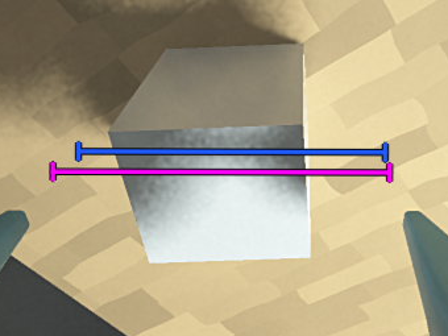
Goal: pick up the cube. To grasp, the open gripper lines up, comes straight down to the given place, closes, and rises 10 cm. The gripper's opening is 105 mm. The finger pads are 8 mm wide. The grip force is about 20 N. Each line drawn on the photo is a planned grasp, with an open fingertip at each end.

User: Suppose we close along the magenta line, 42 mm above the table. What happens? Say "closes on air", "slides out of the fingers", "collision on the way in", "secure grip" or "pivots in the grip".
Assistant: secure grip
